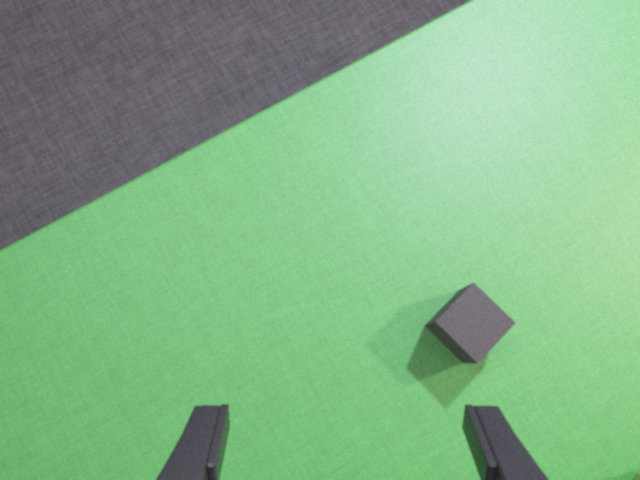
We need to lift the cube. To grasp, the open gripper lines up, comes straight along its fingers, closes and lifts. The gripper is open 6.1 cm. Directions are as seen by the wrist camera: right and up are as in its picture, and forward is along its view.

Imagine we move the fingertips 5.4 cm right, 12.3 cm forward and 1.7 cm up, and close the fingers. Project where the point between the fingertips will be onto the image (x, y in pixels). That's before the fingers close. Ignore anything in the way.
(444, 299)

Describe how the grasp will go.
It slips out of the fingers as they lift.

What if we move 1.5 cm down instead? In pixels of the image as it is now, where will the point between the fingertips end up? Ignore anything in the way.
(346, 470)
